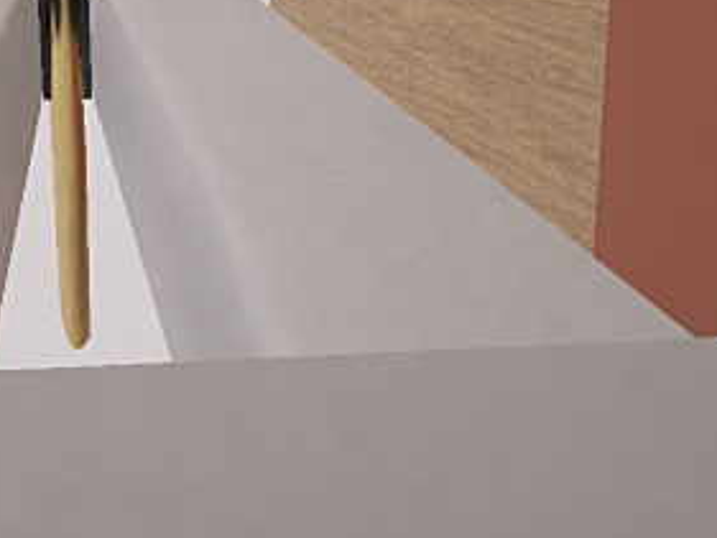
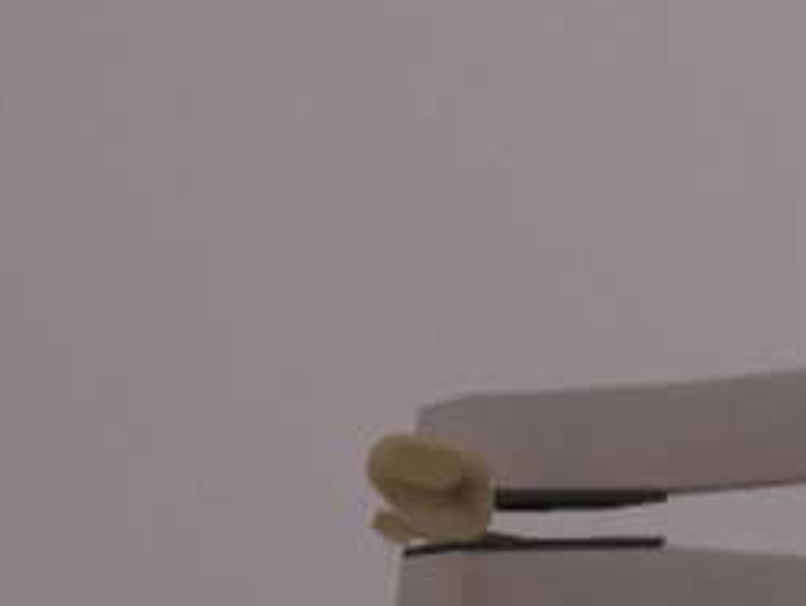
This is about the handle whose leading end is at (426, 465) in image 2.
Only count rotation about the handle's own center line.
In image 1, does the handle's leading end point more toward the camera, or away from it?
Away
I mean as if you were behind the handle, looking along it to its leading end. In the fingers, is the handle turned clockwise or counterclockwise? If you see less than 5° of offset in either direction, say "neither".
Counterclockwise
